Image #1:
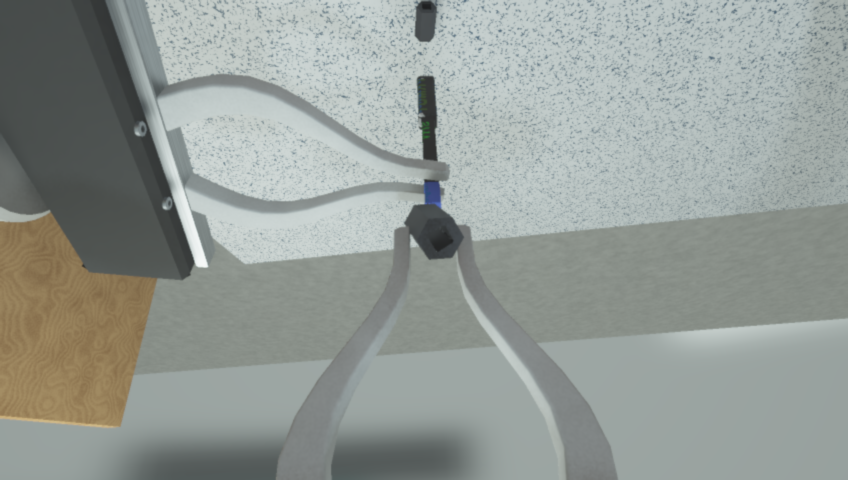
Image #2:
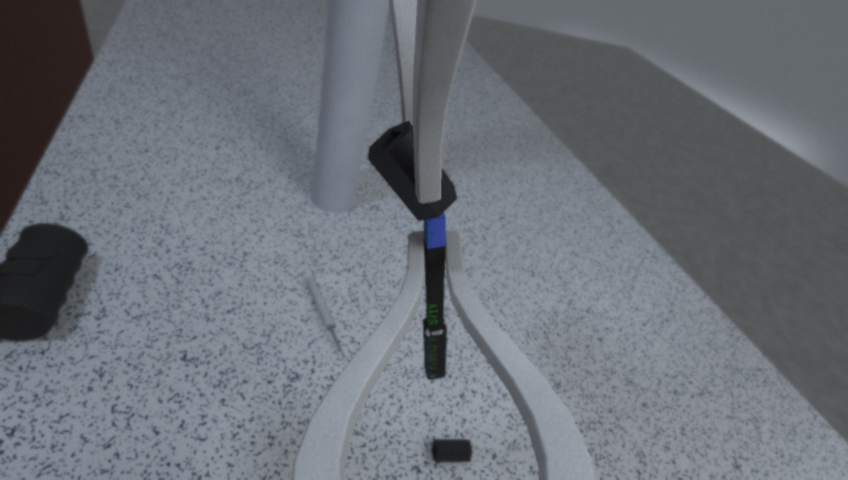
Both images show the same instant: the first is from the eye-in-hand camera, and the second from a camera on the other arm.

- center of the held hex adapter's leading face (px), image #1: (424, 221)
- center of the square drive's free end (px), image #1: (433, 208)
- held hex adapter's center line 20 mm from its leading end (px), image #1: (437, 234)
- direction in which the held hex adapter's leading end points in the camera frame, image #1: [-0.21, -0.26, 0.94]
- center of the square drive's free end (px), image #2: (434, 213)
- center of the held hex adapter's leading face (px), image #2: (436, 203)
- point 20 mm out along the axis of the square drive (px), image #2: (434, 161)
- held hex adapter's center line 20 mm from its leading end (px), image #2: (398, 153)
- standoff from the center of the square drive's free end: 6.9 mm
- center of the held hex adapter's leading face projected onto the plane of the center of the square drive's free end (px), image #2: (436, 220)
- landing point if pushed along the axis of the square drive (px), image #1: (423, 209)
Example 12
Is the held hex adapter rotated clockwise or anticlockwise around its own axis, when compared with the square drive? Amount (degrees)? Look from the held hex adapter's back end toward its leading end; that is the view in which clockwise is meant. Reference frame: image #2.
anticlockwise, 25.1°
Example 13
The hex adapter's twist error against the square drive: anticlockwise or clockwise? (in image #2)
The twist error is anticlockwise.
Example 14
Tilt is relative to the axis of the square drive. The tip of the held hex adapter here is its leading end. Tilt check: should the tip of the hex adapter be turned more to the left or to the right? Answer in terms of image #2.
left
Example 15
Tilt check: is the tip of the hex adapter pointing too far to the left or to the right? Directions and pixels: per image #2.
right
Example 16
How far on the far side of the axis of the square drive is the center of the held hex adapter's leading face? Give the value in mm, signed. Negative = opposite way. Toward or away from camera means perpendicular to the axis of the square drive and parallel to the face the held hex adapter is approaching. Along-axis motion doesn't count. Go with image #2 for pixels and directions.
-3.5
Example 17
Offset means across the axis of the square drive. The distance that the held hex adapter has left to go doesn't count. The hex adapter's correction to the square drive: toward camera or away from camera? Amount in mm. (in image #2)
Away from camera, 3.5 mm.
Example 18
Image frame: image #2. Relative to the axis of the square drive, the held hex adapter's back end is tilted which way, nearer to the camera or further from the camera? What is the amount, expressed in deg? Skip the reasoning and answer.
further, 6.5°
